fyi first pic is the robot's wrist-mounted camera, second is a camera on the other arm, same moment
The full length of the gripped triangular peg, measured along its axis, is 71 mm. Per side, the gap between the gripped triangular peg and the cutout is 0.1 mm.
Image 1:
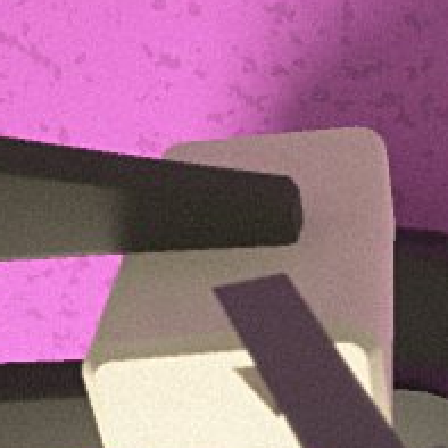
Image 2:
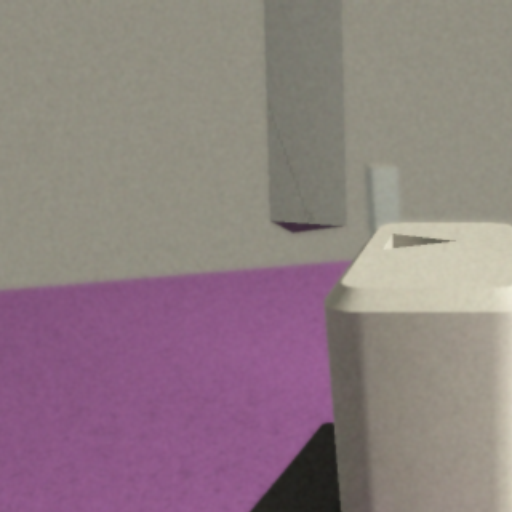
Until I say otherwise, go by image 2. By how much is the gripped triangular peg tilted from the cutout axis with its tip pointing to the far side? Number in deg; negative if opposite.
-19

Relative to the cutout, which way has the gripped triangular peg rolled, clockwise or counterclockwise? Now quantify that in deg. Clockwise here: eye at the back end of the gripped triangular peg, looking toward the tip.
Clockwise, 2°
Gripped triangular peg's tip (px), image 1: [251, 300]
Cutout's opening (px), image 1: [272, 383]
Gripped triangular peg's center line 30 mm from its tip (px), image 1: [322, 416]
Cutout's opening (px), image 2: [410, 241]
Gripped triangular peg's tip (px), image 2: [303, 227]
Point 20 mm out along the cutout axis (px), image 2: [403, 64]
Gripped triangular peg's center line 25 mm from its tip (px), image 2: [298, 15]
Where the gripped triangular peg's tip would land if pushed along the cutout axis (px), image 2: [304, 241]
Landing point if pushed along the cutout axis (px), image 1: [252, 293]

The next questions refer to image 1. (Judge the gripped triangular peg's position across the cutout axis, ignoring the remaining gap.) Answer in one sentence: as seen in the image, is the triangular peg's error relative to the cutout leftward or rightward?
Its error is leftward.
